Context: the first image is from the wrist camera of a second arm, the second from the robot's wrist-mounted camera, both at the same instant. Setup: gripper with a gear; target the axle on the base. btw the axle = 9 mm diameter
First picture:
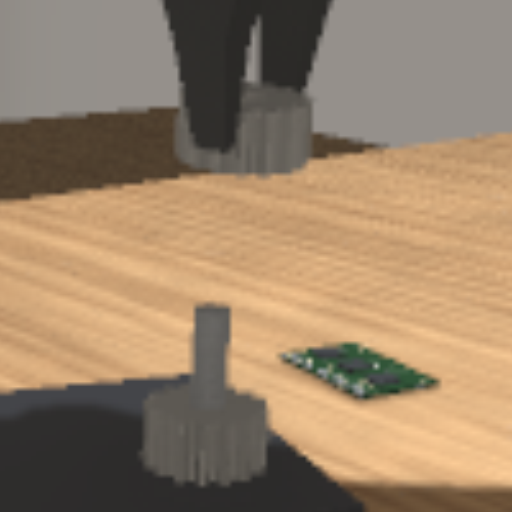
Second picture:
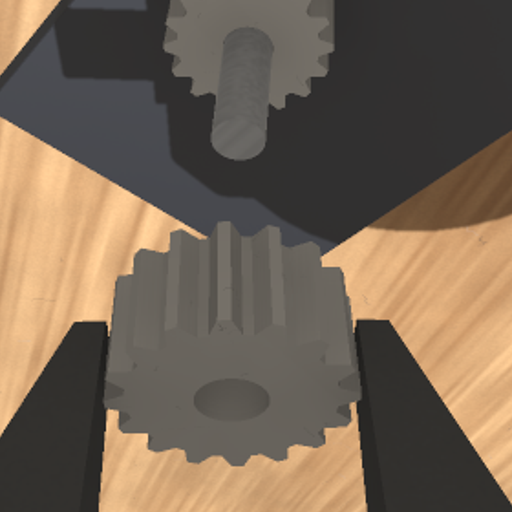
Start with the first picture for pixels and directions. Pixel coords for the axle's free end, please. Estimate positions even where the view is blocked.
x=212, y=308
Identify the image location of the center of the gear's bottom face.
x=241, y=158
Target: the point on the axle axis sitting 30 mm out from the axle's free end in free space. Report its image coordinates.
x=220, y=187
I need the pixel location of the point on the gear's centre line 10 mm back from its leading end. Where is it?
x=244, y=117
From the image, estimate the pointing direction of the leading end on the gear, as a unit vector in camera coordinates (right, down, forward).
[-0.07, 0.94, 0.32]
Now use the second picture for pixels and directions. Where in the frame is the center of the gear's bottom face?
x=231, y=304
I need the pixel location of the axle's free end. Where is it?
x=238, y=140
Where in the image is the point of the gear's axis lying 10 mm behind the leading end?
x=231, y=366
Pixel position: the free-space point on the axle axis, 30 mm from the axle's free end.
x=223, y=284
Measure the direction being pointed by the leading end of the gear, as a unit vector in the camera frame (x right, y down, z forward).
[0.00, -0.72, 0.69]
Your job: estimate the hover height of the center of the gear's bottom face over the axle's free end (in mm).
38.0 mm
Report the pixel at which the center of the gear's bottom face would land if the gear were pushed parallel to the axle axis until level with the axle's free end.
x=249, y=112
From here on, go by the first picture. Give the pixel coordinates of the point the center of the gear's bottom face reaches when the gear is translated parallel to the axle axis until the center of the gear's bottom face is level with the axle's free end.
x=232, y=314
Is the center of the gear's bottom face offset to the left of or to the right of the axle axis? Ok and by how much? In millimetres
Right, 4.7 mm
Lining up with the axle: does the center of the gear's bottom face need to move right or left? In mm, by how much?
Left, 4.7 mm
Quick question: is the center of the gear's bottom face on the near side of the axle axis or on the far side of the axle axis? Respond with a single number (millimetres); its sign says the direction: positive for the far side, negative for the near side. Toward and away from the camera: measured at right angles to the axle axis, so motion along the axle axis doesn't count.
-4.2
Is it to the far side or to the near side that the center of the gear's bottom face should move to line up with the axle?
Far side
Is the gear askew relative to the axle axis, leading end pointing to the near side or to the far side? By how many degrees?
Far side, 5 degrees
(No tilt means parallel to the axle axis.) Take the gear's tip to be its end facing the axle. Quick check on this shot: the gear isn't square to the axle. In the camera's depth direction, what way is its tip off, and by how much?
Away from the camera, 5°
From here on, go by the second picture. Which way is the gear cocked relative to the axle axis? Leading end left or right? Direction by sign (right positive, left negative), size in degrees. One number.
-4
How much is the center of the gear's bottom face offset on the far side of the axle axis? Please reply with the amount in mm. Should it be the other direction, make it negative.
-6.2
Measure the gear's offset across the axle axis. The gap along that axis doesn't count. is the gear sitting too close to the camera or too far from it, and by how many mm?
too close to the camera, 6.2 mm
